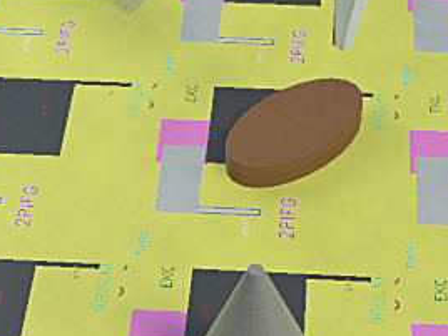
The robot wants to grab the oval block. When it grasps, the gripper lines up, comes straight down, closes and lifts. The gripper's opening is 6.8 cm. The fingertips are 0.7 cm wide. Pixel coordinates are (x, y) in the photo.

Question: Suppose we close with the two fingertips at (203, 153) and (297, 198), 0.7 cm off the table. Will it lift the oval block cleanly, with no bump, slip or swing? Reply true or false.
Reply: false
